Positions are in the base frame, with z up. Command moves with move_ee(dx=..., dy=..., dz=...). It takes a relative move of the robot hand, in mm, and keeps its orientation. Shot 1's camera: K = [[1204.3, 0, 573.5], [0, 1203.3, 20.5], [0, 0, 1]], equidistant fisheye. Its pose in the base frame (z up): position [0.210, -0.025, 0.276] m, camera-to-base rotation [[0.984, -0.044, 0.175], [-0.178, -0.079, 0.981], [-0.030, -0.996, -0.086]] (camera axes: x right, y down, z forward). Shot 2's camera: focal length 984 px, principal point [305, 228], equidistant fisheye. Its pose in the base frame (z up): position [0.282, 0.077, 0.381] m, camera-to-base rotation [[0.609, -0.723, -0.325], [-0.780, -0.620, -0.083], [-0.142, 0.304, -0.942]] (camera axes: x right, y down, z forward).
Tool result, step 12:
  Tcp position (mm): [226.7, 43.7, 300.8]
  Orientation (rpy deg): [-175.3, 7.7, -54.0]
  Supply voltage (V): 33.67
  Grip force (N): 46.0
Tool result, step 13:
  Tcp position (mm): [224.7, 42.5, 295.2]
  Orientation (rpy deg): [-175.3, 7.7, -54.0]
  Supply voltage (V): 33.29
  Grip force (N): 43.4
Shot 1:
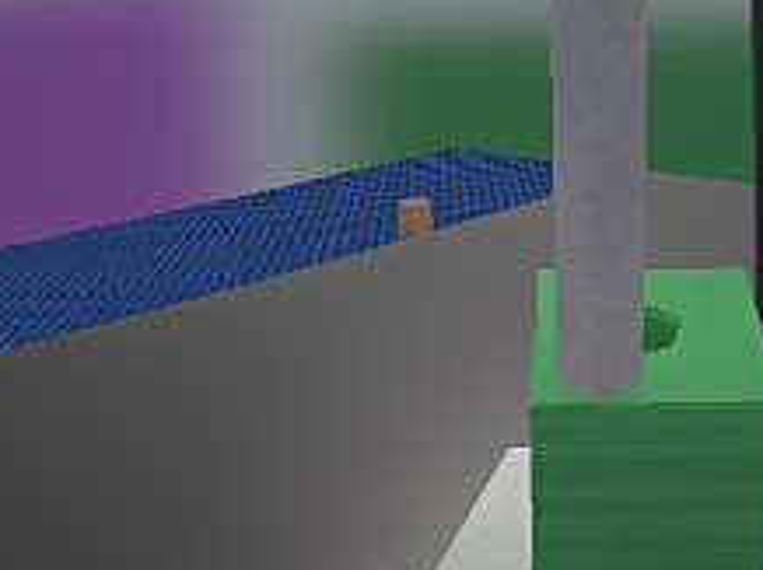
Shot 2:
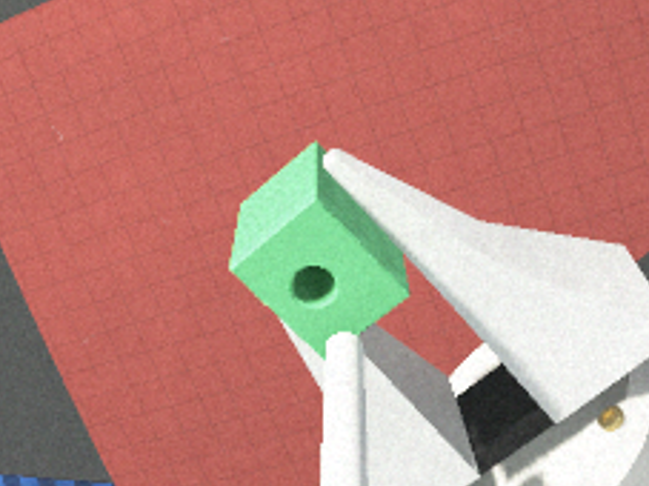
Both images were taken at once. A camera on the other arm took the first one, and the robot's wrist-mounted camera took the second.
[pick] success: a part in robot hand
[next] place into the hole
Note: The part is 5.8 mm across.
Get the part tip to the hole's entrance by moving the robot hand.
move_ee(dx=4.6, dy=9.7, dz=-0.5)

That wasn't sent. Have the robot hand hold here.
move_ee(dx=0.0, dy=0.0, dz=0.0)
